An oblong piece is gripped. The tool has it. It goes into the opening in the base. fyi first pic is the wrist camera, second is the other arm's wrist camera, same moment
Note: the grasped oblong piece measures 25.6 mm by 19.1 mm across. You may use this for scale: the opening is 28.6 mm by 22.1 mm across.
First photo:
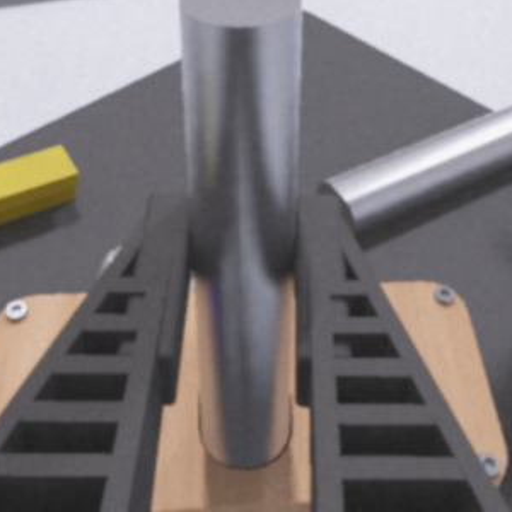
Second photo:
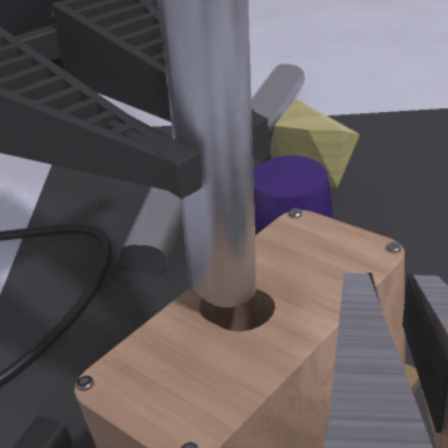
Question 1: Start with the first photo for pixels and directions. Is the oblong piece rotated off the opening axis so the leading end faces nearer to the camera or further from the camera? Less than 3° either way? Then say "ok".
nearer
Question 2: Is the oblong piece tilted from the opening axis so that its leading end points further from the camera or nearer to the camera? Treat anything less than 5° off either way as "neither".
nearer
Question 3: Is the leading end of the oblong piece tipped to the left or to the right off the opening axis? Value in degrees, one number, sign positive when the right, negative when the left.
+2
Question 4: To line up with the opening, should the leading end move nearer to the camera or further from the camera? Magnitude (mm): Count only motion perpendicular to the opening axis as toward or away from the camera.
further, 5.6 mm
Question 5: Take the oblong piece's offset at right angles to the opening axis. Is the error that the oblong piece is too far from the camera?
No
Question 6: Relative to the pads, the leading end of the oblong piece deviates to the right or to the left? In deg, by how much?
0°
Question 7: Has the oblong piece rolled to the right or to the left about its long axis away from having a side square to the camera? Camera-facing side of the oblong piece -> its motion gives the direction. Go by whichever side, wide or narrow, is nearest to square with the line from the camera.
left
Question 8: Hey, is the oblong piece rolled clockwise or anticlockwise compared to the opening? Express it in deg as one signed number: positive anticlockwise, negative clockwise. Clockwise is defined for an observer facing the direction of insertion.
-5
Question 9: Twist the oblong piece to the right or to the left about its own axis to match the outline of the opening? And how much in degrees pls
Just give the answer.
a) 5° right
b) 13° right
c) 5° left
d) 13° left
a
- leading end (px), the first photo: (245, 416)
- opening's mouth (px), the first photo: (245, 411)
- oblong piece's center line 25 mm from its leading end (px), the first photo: (245, 340)
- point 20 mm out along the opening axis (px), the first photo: (247, 362)
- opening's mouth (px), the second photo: (236, 306)
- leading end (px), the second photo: (222, 283)
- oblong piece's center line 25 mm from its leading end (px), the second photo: (218, 226)
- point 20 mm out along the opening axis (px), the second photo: (228, 261)
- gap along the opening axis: 7.6 mm
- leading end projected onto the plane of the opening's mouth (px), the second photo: (225, 300)
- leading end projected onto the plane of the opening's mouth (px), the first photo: (244, 433)
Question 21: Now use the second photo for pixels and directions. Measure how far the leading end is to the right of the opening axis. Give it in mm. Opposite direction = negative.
-3.3
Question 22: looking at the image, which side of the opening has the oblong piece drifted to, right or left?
left
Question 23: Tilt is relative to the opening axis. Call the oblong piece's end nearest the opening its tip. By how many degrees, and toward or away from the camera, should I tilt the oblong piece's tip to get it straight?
4 degrees, toward the camera.
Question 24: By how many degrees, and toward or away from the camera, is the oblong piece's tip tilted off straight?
4 degrees, away from the camera.
